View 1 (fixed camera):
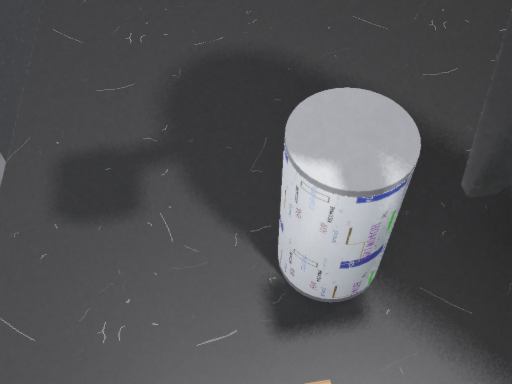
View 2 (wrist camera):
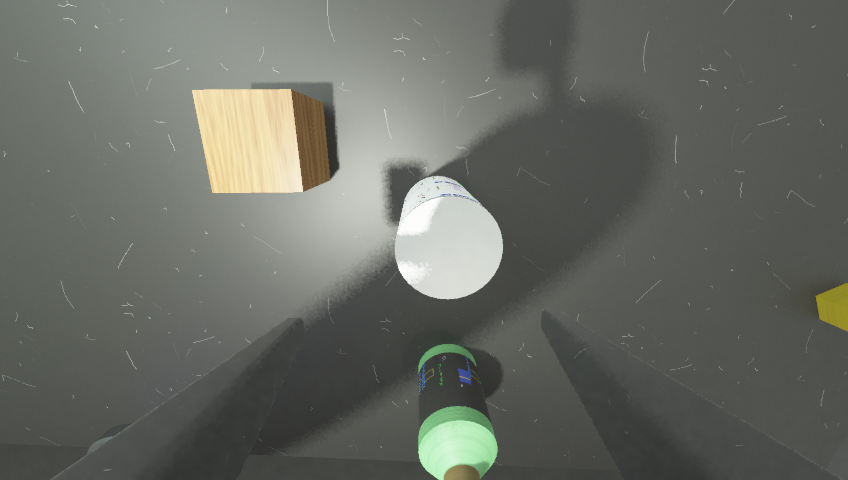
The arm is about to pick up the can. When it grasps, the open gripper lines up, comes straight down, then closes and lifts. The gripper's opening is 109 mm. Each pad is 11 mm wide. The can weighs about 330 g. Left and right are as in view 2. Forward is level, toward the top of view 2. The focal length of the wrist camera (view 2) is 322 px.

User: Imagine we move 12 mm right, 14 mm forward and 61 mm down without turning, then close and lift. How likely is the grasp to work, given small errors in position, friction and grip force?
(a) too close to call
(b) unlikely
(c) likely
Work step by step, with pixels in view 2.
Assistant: Open fingertips: (353, 253) and (527, 247)
Their height above the table: 117 mm
Way in: clear.
The fingers overlap it by 5 mm from their tips.
Width at the pads: 65 mm
Once gripped, the pads press on it head-on.
Weight: about 330 g
Center of mass: (441, 225), 2 mm horizontally from the middle of where it's gripped
The pads can hold that.
Answer: c

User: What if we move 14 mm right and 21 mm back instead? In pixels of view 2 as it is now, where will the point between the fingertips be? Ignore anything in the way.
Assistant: (452, 360)

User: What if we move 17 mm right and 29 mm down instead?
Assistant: (453, 293)

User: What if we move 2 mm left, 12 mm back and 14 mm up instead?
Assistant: (417, 364)

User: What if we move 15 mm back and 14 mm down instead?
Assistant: (422, 333)

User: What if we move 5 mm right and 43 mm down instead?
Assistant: (430, 283)

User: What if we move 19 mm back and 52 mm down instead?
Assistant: (421, 305)

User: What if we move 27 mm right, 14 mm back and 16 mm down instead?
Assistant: (474, 329)

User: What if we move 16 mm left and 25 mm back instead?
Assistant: (388, 369)
